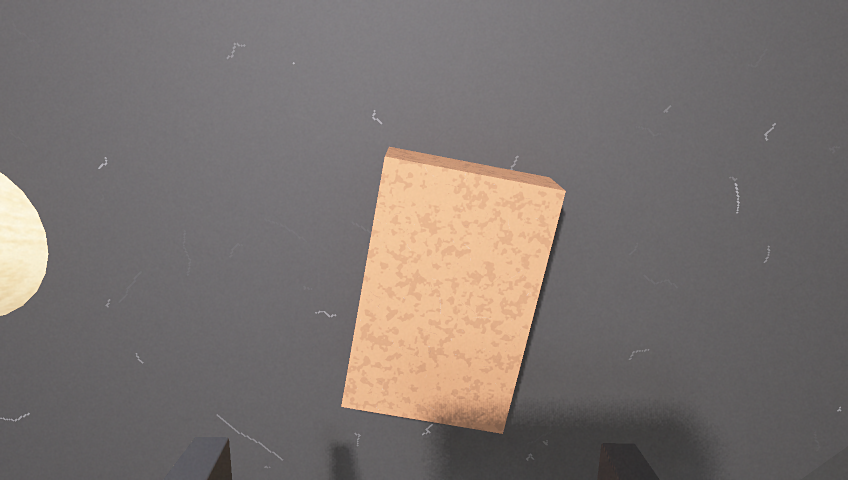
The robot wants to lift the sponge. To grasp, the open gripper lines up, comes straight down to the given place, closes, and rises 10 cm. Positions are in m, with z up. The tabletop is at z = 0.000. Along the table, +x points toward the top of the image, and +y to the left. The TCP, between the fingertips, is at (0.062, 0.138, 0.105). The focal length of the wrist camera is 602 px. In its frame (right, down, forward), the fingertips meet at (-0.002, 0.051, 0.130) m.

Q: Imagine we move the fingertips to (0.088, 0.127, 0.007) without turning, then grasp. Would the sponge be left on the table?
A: No

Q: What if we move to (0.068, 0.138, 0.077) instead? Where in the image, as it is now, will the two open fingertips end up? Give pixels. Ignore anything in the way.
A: (263, 383) and (568, 388)

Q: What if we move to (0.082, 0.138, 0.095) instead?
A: (237, 368) and (591, 374)
